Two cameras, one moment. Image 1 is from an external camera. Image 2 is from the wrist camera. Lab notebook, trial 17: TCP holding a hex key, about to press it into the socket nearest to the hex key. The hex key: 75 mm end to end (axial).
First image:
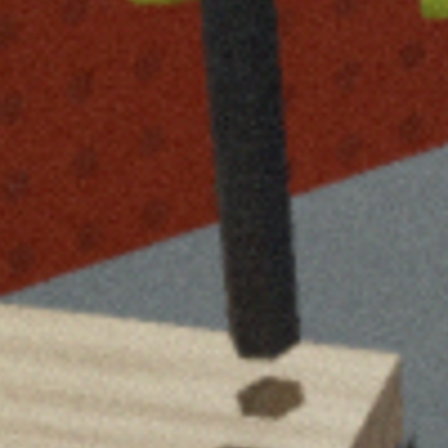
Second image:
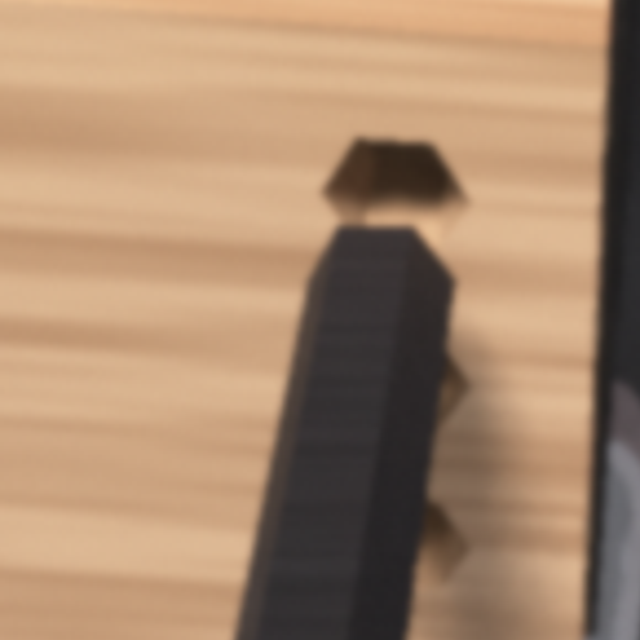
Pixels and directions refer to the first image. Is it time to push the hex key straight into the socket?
Not yet. Roll the hex key 4.5° clockwise, as seen from its tail end. Then push it straight in.

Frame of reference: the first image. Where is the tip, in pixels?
[265, 344]

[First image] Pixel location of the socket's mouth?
[270, 397]

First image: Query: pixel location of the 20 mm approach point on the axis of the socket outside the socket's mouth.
[258, 266]

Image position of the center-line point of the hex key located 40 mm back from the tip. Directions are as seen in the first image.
[242, 63]

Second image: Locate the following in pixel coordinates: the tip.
[383, 274]

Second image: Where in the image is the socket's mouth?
[396, 197]

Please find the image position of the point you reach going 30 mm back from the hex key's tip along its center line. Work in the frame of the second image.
[329, 586]

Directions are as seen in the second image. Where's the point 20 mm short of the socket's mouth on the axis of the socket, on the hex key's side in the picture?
[362, 383]

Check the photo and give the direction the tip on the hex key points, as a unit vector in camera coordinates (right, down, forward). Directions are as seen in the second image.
[-0.01, -0.72, 0.69]

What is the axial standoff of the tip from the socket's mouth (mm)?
8.4 mm

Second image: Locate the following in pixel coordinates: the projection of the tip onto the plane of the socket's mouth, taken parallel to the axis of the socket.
[396, 199]

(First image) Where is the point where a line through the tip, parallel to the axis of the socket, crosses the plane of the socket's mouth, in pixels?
[270, 398]
